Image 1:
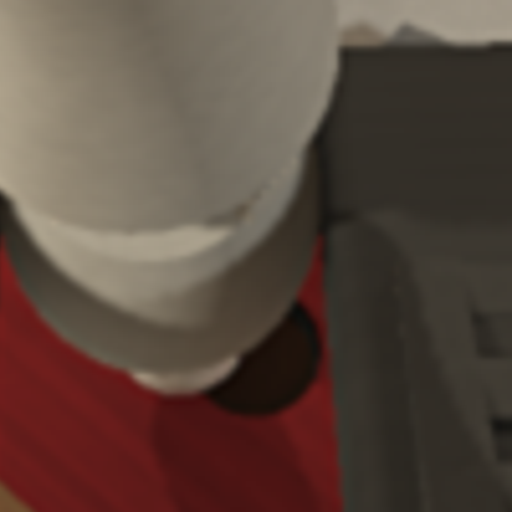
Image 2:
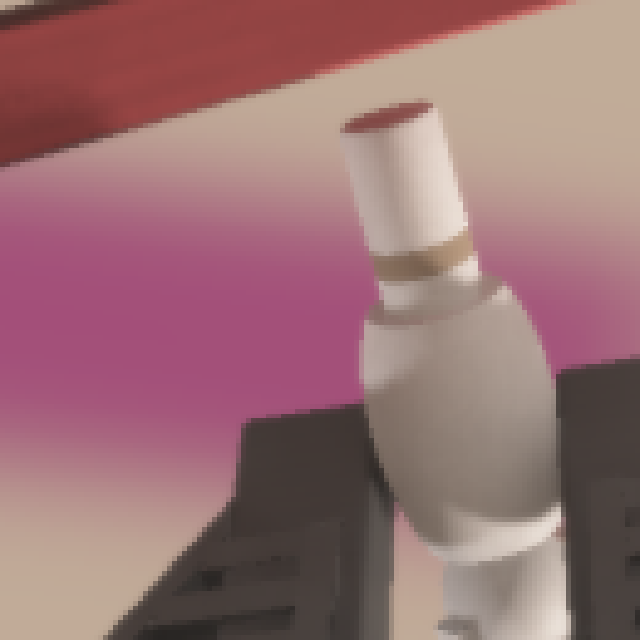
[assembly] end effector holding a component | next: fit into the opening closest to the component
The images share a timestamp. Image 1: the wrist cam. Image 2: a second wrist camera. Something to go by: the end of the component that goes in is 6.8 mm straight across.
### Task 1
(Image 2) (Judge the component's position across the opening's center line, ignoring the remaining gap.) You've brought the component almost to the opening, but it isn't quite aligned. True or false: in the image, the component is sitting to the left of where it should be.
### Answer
False
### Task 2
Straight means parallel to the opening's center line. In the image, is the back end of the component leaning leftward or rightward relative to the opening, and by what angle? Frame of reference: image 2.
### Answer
Rightward, 2°
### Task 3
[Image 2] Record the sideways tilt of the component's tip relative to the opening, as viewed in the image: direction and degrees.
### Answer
Left, 2°
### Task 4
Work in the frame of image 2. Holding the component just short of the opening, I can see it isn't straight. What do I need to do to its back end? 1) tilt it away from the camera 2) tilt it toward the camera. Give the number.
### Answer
2
